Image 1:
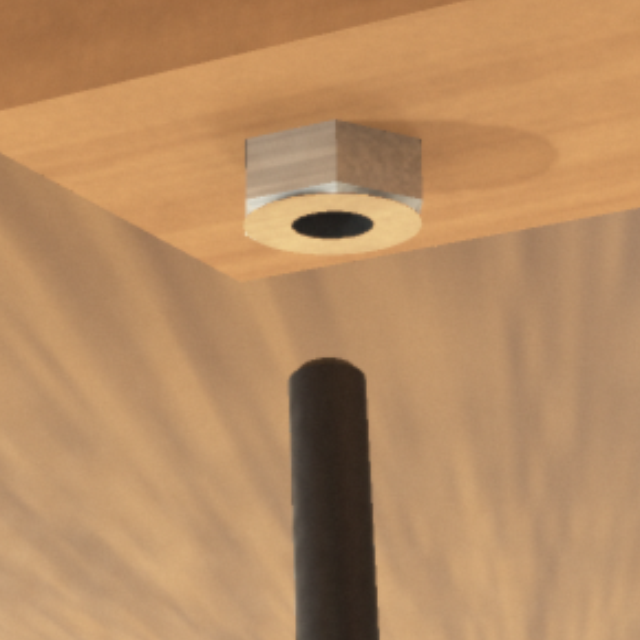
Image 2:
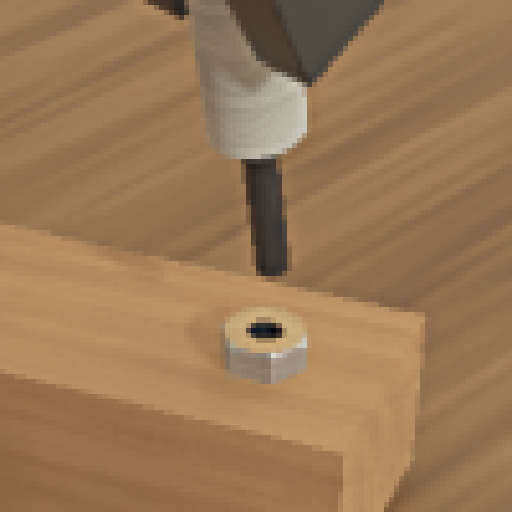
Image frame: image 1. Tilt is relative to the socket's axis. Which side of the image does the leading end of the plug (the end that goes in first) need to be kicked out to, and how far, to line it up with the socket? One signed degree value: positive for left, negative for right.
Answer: -2°

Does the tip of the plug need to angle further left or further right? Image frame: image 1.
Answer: Further right

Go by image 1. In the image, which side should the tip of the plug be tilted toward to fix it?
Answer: Right

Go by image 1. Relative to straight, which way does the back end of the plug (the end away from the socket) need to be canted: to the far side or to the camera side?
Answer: Far side

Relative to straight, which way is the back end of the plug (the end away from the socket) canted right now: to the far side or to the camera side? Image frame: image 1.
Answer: Camera side

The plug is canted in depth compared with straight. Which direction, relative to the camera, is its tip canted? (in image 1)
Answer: Away from the camera
